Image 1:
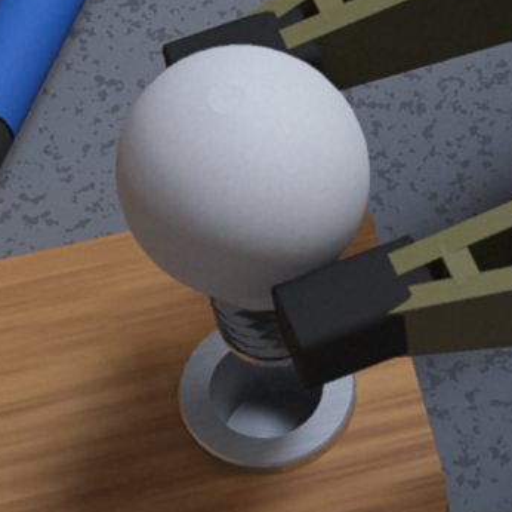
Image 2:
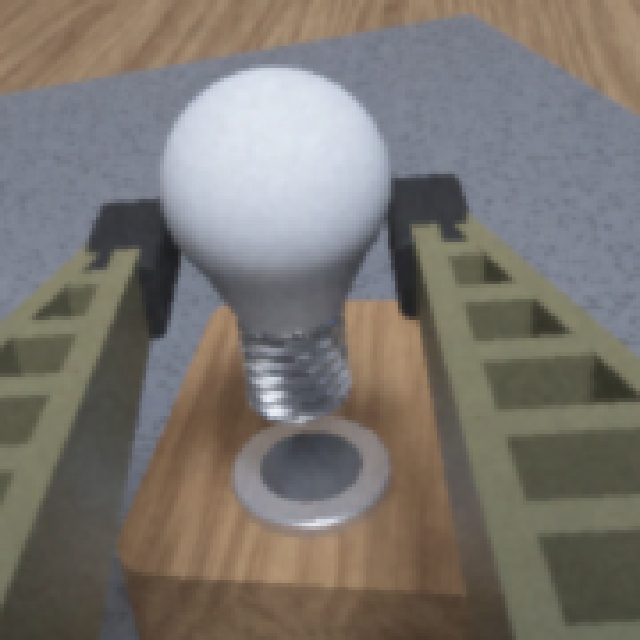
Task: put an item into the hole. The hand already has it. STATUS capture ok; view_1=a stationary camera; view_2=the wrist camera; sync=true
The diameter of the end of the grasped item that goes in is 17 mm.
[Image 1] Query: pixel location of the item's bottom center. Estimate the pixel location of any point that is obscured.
(274, 319)
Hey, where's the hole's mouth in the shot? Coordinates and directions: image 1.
(266, 386)
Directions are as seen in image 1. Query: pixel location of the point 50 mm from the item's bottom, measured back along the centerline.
(230, 113)
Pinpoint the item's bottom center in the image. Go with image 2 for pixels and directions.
(299, 392)
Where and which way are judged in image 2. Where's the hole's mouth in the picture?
(310, 465)
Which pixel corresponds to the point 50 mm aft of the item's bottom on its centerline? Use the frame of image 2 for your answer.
(265, 97)
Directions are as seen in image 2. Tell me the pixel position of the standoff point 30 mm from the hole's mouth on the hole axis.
(293, 317)
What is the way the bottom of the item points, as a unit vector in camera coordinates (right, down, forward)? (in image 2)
[0.10, 0.89, 0.45]
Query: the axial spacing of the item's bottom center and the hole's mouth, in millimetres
18 mm
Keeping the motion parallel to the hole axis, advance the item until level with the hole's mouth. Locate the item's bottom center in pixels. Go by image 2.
(309, 479)
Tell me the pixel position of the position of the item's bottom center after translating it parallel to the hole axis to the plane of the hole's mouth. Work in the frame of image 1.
(287, 380)
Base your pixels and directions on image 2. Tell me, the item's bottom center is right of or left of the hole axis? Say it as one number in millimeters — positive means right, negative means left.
0
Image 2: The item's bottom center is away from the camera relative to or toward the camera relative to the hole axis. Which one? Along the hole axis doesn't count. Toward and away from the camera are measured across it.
Toward
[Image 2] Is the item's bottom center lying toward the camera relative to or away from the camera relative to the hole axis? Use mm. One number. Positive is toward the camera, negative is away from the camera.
3
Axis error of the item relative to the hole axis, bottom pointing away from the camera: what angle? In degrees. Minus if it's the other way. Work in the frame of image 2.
0
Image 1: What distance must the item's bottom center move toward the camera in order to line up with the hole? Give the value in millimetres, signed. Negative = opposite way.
0
